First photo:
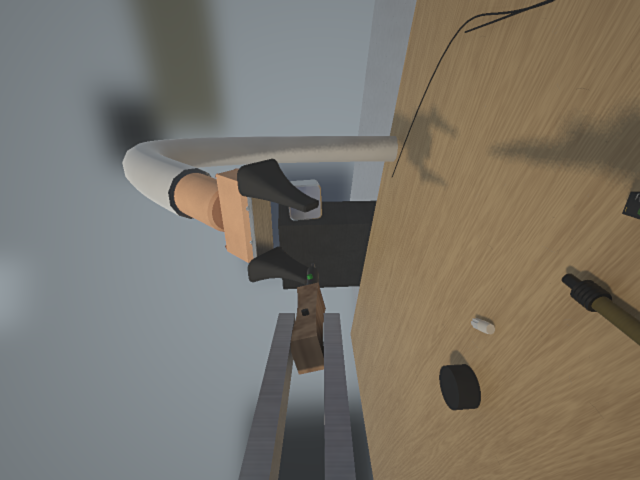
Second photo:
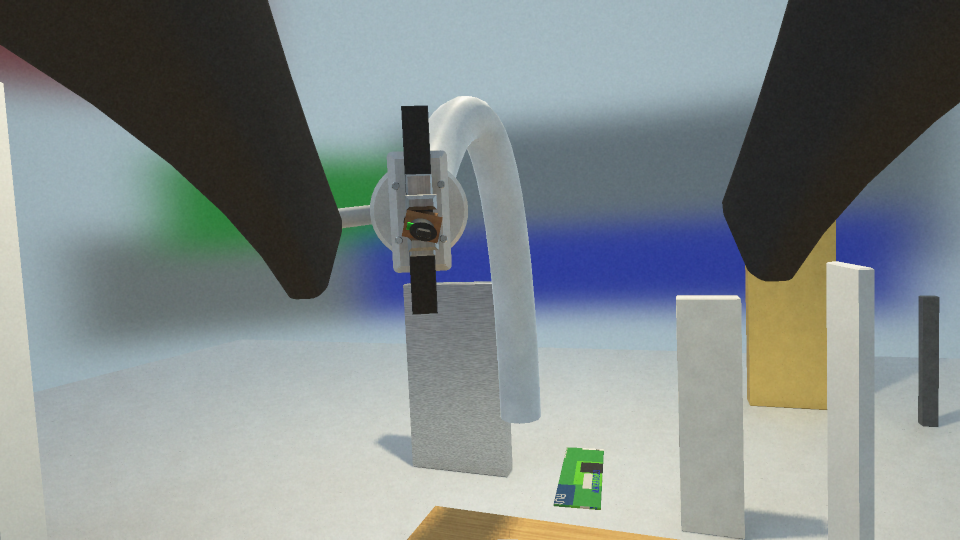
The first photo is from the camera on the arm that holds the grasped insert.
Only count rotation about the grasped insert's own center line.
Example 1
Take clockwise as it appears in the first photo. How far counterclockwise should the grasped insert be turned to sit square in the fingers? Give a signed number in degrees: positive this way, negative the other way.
-14.4
